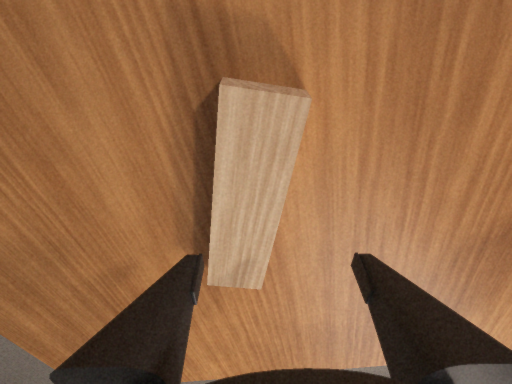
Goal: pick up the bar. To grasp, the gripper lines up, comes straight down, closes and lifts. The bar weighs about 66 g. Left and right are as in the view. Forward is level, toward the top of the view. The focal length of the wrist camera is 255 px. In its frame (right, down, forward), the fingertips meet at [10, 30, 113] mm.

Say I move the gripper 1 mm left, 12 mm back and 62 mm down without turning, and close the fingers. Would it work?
No

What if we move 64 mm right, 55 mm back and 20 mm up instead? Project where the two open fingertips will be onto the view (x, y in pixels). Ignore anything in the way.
[337, 363] and [468, 362]

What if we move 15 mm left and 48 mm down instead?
[191, 196] and [302, 195]

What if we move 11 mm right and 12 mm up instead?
[226, 282] and [388, 281]

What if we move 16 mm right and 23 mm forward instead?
[238, 219] and [406, 218]

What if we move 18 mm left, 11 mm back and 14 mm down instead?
[175, 252] and [304, 251]

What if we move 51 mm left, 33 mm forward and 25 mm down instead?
[88, 167] and [236, 167]

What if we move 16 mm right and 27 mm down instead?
[242, 219] and [366, 218]

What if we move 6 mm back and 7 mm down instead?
[207, 255] and [344, 254]
